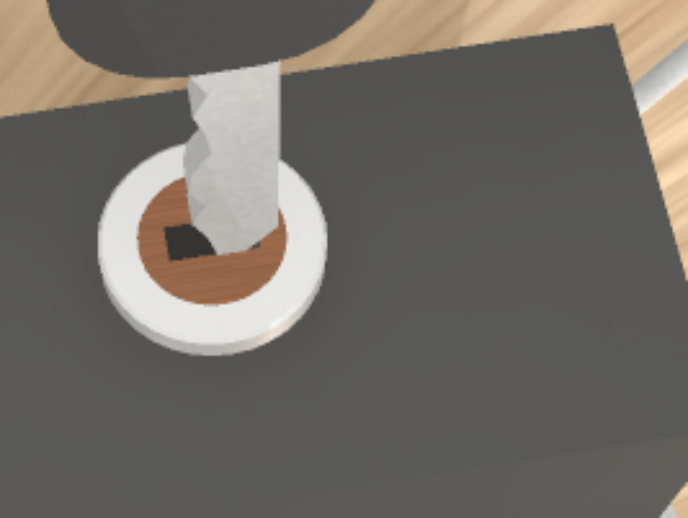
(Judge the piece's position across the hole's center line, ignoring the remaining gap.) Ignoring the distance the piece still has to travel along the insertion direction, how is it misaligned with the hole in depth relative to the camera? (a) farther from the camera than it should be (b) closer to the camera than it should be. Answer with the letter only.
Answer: b
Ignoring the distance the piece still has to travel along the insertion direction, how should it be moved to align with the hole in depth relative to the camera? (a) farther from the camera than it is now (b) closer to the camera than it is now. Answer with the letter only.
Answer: a
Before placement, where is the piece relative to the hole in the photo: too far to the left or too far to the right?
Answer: It's too far to the right.
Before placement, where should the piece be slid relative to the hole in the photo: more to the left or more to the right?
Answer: It should be slid more to the left.
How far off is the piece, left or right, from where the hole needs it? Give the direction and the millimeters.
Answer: 1.5 mm right
